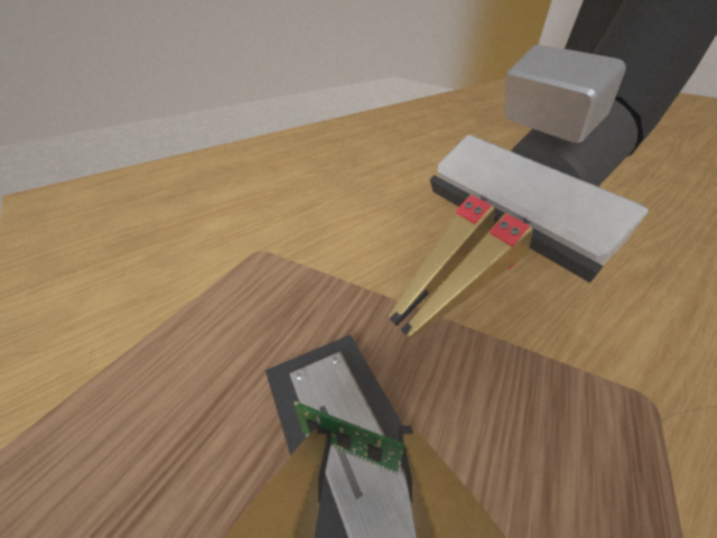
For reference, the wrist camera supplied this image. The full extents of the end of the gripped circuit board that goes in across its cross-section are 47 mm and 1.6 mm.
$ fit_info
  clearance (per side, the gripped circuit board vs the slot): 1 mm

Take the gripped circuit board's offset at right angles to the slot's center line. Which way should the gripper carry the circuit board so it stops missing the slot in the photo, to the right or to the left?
It should carry it to the left.
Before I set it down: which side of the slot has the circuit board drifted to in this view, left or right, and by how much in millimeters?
Right, 4.8 millimeters
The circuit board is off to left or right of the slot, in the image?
Right
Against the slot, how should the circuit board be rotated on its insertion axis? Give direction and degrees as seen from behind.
Clockwise 42°
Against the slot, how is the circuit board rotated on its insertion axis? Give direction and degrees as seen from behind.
Anticlockwise 42°
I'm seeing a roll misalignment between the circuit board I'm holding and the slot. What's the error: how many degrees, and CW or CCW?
42° CCW
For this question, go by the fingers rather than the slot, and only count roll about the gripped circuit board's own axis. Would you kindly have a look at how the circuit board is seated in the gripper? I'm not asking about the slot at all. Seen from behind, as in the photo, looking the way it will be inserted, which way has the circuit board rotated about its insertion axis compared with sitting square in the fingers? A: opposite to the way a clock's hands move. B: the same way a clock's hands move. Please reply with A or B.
B
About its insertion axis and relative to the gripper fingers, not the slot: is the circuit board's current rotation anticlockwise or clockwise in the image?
clockwise
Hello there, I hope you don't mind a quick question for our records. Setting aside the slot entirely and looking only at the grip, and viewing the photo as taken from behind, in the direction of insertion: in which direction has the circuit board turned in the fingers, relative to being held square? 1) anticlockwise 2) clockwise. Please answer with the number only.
2
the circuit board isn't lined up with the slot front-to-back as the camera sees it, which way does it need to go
back, away from the camera
